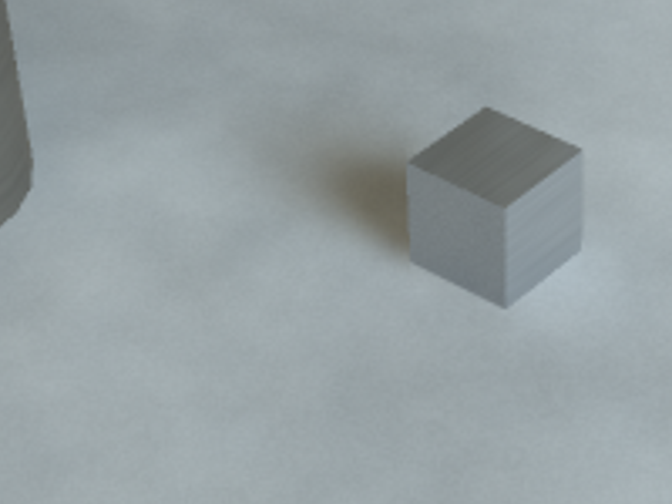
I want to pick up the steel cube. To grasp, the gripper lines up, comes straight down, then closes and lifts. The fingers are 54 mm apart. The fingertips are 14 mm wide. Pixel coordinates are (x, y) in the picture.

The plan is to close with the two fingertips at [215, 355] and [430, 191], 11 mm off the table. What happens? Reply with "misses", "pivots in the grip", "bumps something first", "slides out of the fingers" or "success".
bumps something first
